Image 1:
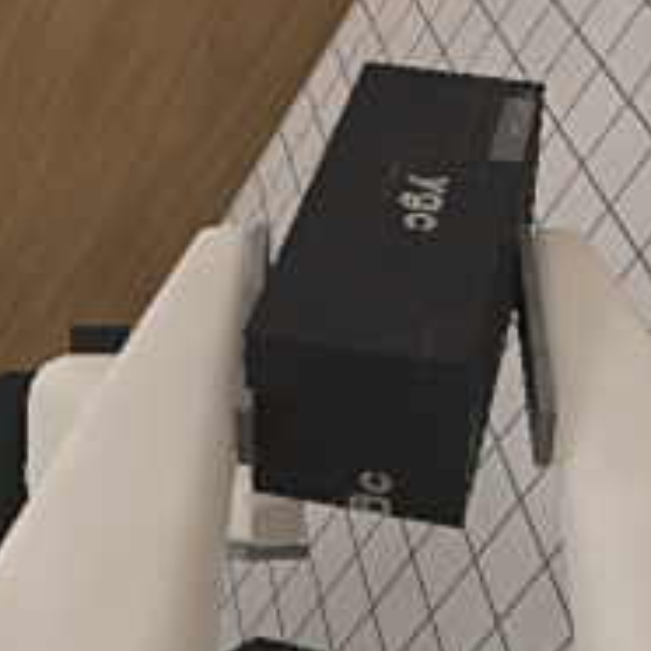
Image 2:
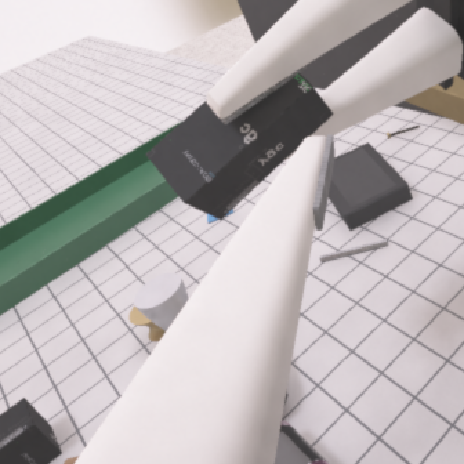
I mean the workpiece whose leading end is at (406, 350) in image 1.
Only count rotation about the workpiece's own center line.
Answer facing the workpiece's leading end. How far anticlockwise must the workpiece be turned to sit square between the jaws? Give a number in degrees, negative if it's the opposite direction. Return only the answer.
-13
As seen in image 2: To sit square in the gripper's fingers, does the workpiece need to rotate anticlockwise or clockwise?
clockwise
